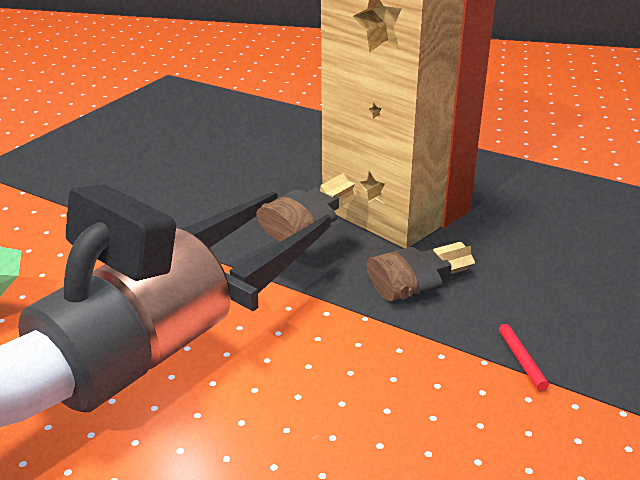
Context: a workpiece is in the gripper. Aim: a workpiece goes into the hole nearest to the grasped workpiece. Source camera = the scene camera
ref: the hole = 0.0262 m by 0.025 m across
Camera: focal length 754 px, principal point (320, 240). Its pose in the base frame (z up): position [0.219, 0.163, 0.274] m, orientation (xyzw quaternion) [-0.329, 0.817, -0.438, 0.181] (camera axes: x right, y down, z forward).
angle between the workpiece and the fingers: 6°
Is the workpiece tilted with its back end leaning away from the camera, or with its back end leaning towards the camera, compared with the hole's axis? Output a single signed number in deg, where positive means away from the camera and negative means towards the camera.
2
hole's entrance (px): (372, 188)
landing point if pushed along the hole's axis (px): (364, 177)
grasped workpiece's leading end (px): (347, 186)
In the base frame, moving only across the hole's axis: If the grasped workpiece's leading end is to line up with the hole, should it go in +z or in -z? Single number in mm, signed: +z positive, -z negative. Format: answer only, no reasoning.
-6.4
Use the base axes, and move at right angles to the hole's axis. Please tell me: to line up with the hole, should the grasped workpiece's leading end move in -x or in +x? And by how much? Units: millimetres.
8.6 mm -x
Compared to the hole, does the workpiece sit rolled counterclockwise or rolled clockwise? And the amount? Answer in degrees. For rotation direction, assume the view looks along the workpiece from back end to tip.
0°
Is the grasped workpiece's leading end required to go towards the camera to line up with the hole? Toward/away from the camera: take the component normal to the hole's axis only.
yes
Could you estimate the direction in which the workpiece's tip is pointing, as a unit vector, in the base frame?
[-0.02, -1.00, 0.03]
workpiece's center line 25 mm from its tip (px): (323, 199)
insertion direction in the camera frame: [0.70, -0.40, 0.60]
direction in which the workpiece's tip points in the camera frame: [0.71, -0.42, 0.57]
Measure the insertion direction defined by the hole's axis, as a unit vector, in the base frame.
[0.00, -1.00, 0.00]
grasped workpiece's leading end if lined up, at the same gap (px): (355, 198)
